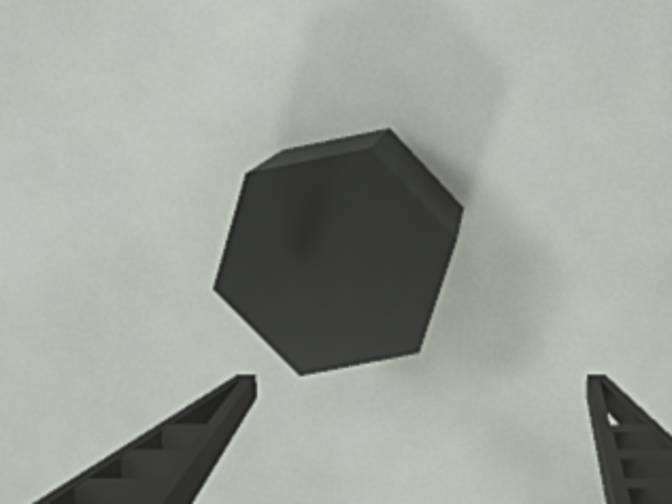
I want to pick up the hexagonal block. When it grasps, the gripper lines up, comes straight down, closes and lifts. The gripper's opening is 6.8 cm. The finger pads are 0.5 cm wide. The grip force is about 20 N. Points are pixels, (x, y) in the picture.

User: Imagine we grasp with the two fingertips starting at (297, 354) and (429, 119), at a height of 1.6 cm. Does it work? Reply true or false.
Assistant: true
